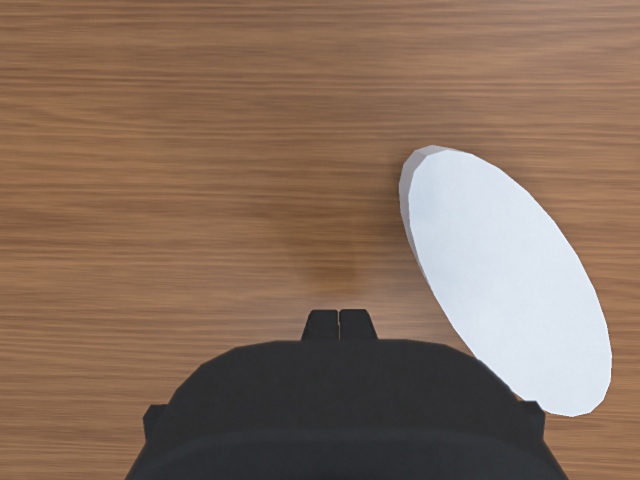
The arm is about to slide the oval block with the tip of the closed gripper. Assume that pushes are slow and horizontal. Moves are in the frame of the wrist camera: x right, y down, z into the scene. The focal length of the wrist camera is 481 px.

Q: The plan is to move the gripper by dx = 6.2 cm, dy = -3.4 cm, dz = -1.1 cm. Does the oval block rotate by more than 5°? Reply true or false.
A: true
